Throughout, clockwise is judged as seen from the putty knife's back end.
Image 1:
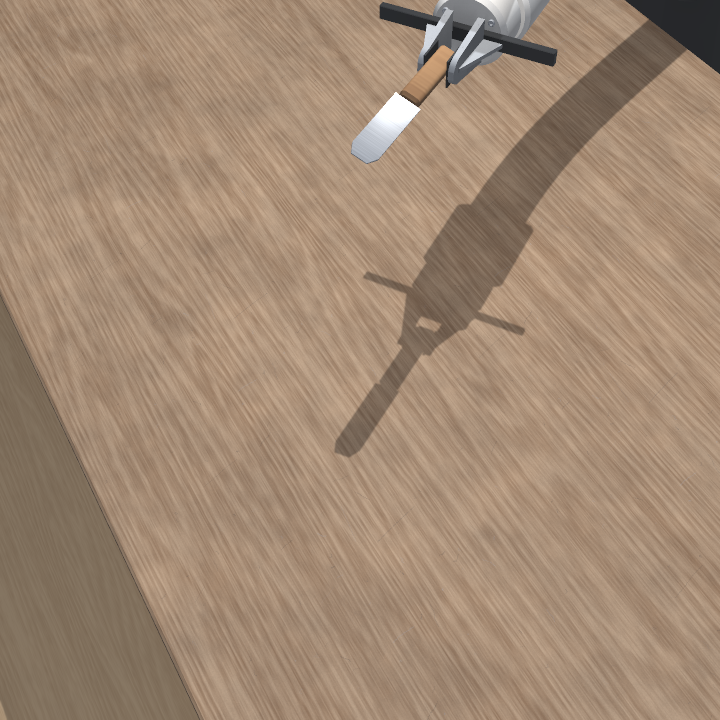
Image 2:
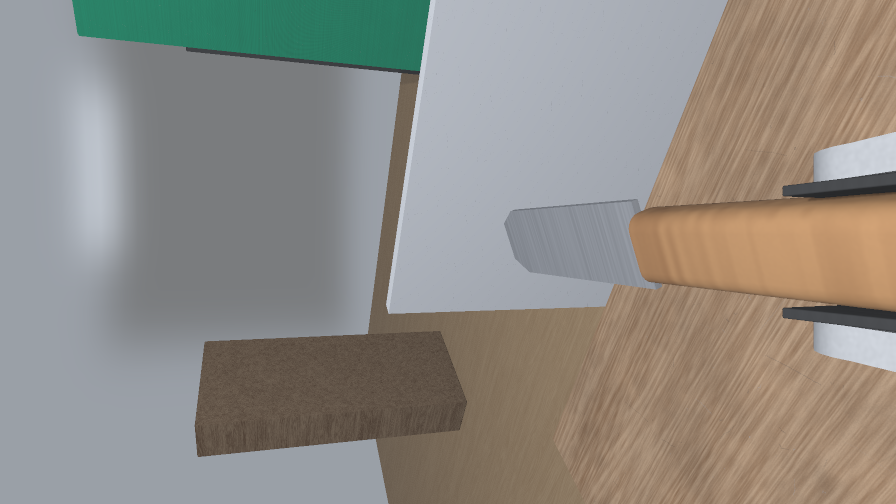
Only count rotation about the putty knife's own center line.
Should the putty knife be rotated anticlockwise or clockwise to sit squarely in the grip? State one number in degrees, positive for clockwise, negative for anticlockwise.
20
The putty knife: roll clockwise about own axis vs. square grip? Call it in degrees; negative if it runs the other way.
-20
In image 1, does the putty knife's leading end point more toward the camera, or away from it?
Toward
